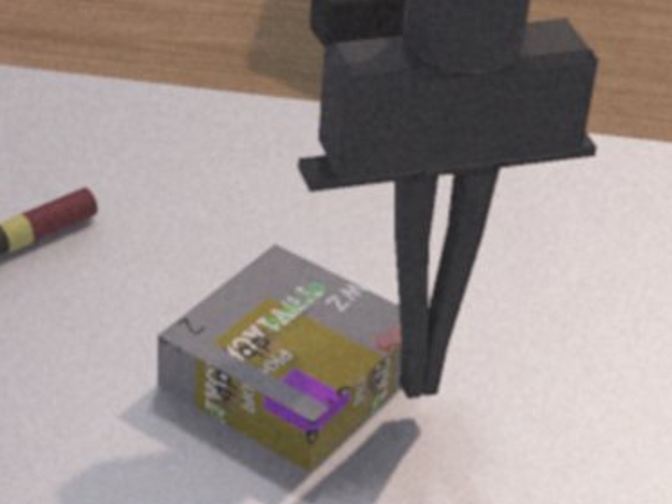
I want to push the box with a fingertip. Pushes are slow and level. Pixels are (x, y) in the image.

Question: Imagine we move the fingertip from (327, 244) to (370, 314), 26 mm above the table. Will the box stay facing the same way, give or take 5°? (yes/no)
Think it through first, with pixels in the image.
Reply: In the image, it goes mostly down.
The center of mass is at (291, 352). Projected to the push's height, it's at (292, 334).
The push's line passes right of the center of mass.
Pushing down, right of the center of mass, turns it clockwise.
Answer: no
